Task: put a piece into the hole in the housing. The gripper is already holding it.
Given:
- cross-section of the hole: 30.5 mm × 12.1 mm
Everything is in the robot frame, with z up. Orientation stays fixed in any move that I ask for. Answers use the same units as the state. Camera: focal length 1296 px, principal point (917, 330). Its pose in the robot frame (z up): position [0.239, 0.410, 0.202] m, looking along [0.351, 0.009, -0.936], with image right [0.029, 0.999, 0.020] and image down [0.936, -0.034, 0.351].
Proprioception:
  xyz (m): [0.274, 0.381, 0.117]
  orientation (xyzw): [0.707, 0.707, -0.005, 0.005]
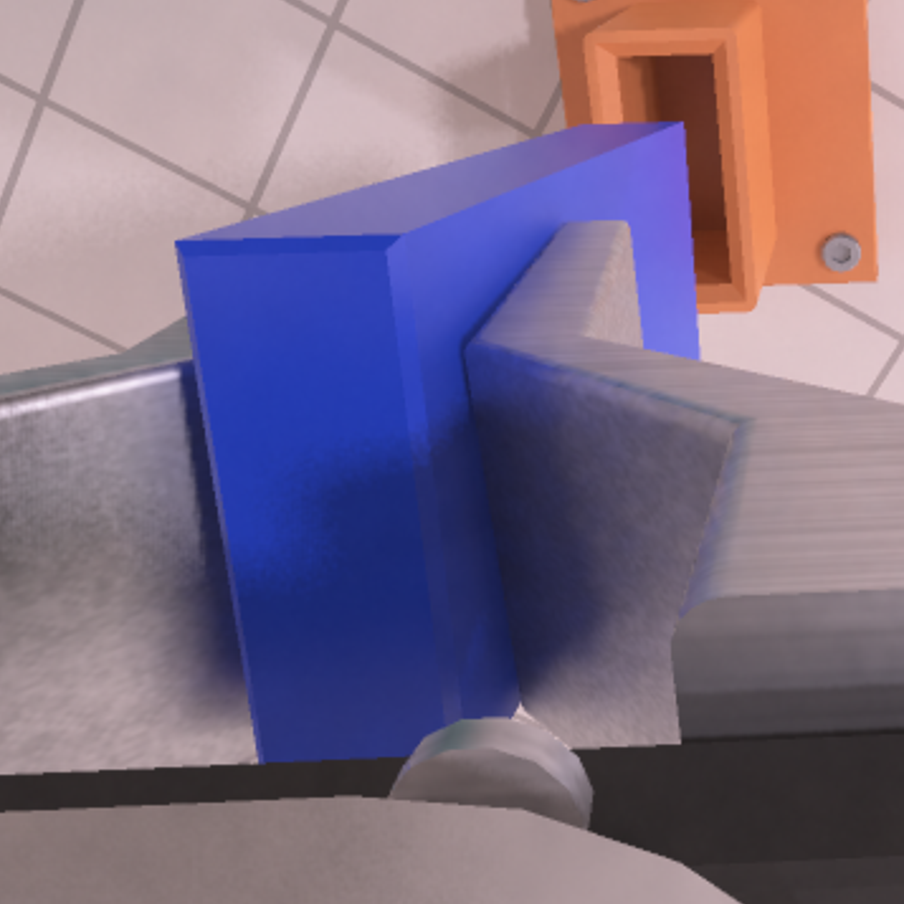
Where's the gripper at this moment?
[0.274, 0.381, 0.117]
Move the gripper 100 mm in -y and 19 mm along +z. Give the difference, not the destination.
[0.000, -0.100, 0.019]
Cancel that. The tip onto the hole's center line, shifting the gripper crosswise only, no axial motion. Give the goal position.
[0.272, 0.380, 0.117]
